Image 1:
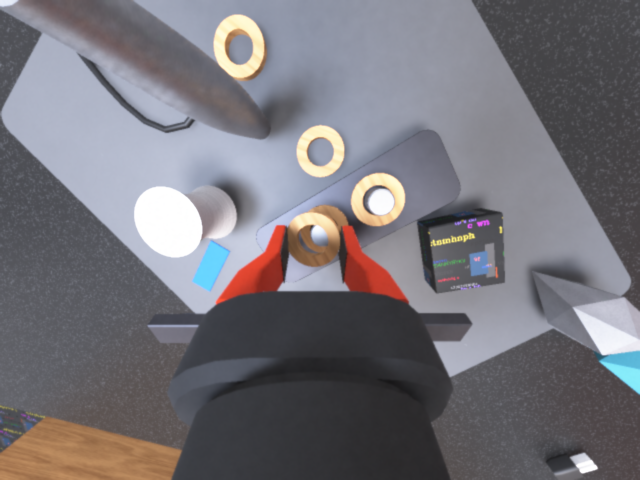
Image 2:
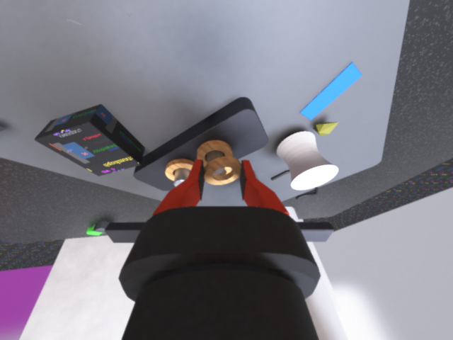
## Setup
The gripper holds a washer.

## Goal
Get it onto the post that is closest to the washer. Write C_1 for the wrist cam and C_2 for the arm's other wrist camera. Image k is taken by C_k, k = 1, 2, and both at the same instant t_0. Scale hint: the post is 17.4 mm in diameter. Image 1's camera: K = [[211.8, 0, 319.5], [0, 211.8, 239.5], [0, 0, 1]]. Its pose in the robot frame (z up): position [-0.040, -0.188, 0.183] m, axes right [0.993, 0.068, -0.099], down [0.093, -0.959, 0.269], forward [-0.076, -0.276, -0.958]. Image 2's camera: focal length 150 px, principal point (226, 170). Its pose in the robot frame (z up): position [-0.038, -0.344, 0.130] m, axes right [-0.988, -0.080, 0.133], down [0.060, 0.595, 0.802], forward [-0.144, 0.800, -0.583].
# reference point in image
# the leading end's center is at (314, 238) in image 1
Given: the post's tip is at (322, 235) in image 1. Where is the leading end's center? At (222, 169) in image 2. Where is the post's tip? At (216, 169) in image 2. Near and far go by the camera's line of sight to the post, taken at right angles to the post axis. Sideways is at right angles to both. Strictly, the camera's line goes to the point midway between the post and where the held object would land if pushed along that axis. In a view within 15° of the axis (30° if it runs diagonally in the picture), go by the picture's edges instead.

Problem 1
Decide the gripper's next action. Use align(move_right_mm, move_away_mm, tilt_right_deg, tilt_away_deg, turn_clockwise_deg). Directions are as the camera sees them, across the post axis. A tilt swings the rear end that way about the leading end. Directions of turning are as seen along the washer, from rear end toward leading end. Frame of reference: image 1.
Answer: align(4.5, -3.8, 5, -2, 0)
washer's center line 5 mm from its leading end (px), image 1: (312, 240)
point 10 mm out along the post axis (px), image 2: (217, 177)
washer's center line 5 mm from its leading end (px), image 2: (223, 173)
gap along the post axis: 2 mm
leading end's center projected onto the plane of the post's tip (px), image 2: (222, 167)
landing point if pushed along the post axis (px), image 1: (314, 237)
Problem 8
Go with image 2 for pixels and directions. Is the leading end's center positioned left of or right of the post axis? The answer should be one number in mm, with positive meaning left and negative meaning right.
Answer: -6
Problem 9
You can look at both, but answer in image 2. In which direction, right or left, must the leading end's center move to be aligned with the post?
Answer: left
